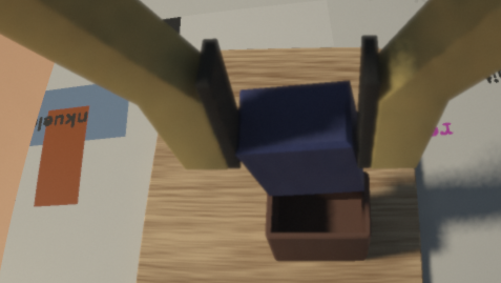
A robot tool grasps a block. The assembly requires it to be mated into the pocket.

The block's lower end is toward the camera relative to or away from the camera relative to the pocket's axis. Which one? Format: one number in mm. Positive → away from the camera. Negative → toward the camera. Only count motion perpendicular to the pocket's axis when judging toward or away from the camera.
+4.6
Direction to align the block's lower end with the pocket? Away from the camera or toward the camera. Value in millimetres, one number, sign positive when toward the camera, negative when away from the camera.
+4.6
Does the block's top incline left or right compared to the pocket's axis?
left
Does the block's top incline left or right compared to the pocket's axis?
left
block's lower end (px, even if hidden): (316, 166)
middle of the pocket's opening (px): (318, 203)
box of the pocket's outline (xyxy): [270, 175, 365, 232]
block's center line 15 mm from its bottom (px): (304, 140)
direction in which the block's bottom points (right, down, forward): [0.18, 0.45, 0.88]
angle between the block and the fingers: 9°
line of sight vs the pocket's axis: 22°
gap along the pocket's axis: 11.1 mm
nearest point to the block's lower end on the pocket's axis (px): (316, 185)
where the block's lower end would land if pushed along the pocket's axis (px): (318, 186)
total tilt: 9°
